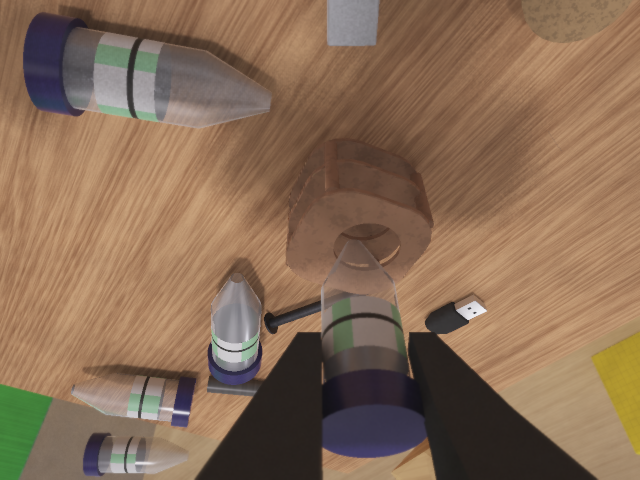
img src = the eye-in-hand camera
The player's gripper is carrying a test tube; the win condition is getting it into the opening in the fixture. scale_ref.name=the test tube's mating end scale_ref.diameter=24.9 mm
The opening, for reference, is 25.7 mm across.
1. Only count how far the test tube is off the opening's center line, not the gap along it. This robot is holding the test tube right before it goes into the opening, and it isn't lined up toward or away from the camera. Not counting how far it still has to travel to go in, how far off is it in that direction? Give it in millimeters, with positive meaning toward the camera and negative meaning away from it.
+5.9 mm

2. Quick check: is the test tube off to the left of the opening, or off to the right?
It's off to the left.
